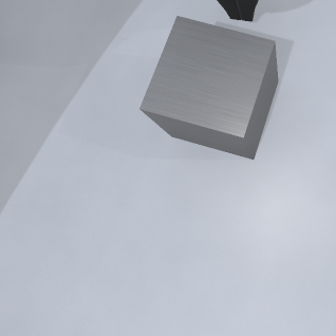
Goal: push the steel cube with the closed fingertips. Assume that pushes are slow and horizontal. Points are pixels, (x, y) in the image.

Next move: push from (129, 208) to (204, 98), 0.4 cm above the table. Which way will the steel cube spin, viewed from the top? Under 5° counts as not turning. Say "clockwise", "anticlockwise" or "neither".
clockwise
